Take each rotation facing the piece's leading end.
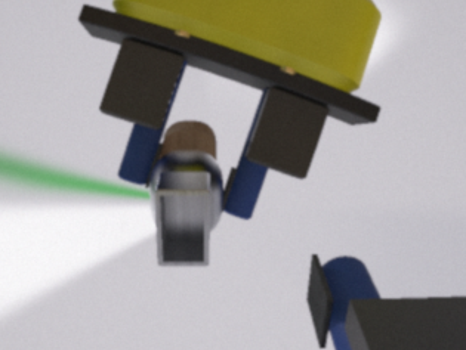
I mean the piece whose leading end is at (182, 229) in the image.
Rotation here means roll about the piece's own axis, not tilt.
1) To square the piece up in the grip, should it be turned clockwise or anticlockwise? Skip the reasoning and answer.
clockwise

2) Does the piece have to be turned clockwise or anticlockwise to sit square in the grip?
clockwise
